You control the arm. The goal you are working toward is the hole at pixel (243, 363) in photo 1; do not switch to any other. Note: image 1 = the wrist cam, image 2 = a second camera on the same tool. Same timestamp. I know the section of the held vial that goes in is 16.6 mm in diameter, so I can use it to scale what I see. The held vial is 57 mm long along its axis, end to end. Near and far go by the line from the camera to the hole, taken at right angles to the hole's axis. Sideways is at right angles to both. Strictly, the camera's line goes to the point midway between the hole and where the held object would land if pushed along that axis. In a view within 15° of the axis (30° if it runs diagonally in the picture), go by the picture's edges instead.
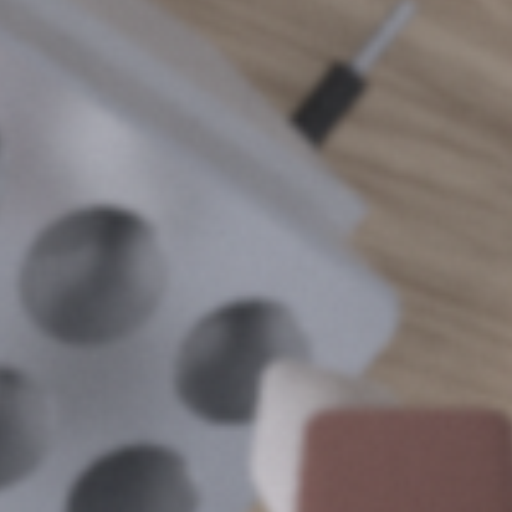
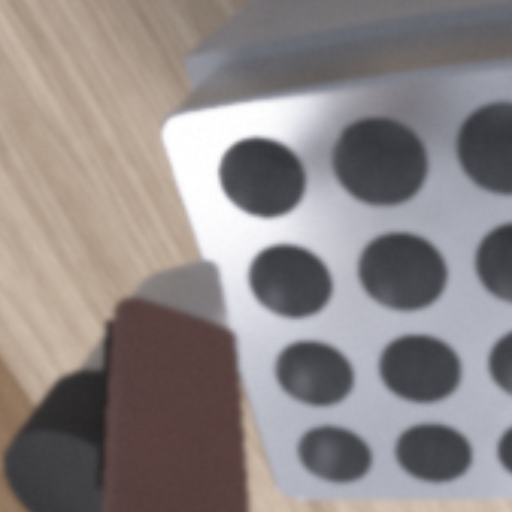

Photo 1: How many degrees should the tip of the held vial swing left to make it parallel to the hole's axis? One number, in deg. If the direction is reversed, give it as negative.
0
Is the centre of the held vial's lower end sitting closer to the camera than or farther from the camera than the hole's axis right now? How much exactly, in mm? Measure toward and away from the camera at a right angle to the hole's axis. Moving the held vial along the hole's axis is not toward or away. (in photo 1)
9.6 mm closer
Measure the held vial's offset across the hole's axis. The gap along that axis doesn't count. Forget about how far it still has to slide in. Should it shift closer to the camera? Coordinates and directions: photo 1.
No
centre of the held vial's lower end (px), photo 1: (282, 376)
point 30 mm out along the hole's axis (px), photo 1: (329, 498)
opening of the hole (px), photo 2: (260, 177)
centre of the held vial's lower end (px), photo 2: (209, 268)
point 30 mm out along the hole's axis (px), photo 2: (212, 254)
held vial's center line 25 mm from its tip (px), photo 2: (158, 349)
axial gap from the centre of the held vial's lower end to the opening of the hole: 20.0 mm
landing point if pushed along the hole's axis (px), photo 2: (240, 218)
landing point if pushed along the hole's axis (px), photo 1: (227, 294)
